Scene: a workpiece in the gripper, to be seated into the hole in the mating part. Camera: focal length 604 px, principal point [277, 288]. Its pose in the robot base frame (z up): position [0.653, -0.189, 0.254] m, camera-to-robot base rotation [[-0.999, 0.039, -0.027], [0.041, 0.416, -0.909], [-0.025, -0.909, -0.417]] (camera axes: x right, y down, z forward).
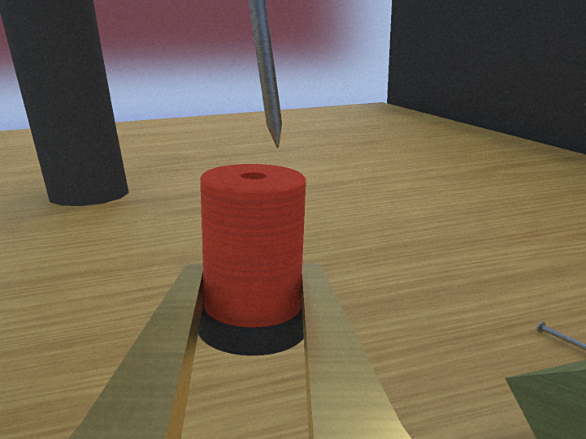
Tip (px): [277, 147]
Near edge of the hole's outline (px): [253, 179]
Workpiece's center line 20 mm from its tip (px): [258, 13]
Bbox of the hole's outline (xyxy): [240, 172, 266, 179]
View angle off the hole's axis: 76°
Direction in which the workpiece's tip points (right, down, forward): [0.14, 0.86, 0.49]
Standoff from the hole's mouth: 6.1 mm
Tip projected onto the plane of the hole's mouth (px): [276, 183]
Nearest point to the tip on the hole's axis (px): [253, 140]
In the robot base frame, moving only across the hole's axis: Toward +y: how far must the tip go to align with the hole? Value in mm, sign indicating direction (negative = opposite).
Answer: -5.1
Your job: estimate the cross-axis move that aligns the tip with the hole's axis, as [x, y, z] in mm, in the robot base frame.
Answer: [3.9, -5.1, 0.2]
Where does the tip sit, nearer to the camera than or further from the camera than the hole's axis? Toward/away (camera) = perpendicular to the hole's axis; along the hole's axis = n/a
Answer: Nearer
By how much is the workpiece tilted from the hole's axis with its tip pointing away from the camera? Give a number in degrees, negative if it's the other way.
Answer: +4
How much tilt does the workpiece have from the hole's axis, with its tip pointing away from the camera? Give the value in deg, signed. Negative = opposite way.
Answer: +4
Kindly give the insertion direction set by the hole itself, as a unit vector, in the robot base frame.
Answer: [0.05, -0.01, -1.00]
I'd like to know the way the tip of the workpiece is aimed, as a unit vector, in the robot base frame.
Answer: [-0.12, -0.08, -0.99]
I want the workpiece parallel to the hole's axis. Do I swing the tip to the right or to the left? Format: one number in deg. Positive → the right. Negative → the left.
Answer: -9
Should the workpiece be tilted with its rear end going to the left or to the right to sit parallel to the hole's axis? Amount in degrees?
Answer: Right, 9°
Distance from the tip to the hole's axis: 6.4 mm
